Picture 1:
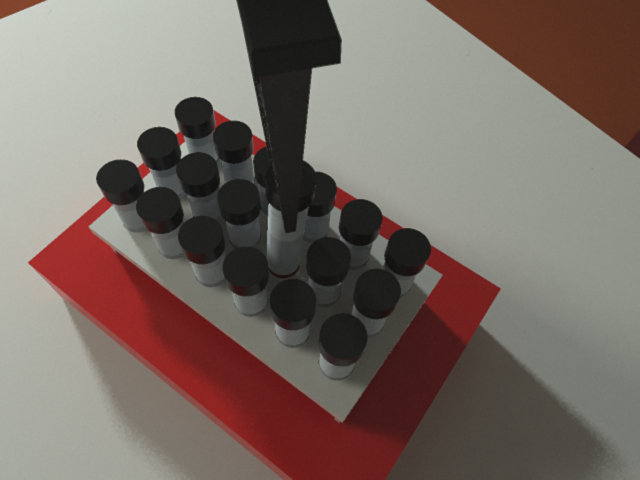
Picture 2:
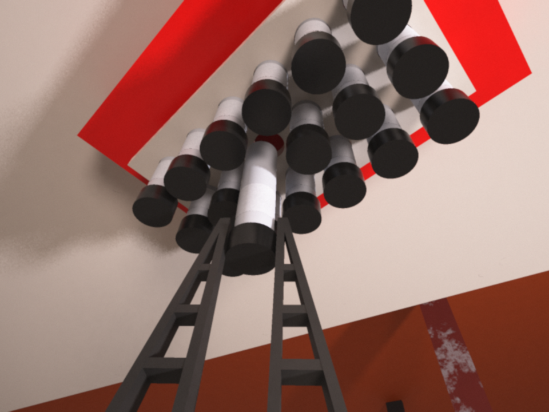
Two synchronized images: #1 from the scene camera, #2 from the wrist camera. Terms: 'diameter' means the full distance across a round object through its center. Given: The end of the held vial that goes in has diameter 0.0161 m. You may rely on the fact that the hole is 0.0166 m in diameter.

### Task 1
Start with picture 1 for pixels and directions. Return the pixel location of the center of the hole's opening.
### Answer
(283, 263)
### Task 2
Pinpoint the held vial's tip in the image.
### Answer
(282, 261)
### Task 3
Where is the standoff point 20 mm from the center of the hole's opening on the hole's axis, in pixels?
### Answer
(283, 244)
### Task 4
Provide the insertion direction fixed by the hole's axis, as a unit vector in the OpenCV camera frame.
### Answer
[-0.05, 0.49, 0.87]
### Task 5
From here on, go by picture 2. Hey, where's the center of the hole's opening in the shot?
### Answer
(269, 145)
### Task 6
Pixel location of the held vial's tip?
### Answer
(261, 153)
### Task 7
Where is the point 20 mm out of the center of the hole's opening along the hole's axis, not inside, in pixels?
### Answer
(267, 166)
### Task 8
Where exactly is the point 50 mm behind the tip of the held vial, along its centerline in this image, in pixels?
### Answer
(254, 224)
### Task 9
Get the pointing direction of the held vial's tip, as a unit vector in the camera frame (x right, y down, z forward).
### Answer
[0.02, -0.68, 0.73]
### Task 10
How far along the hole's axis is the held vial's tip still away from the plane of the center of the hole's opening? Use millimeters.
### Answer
9 mm
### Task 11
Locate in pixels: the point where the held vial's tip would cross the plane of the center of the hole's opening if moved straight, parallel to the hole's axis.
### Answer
(262, 144)
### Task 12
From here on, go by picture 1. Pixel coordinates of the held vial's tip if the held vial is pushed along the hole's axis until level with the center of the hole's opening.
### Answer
(283, 269)
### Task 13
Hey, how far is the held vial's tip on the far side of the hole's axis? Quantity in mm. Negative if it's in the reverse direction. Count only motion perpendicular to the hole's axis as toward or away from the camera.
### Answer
-3
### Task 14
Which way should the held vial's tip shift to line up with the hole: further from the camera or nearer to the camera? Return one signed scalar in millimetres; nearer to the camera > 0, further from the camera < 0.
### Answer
-3
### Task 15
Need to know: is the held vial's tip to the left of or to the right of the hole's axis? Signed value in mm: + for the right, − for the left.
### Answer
0
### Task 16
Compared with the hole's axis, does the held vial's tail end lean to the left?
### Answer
no
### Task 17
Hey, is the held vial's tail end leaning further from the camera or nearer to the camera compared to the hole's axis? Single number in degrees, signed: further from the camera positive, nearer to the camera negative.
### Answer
1
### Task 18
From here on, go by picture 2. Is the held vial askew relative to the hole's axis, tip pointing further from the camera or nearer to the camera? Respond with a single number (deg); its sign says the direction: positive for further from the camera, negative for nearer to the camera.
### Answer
-4
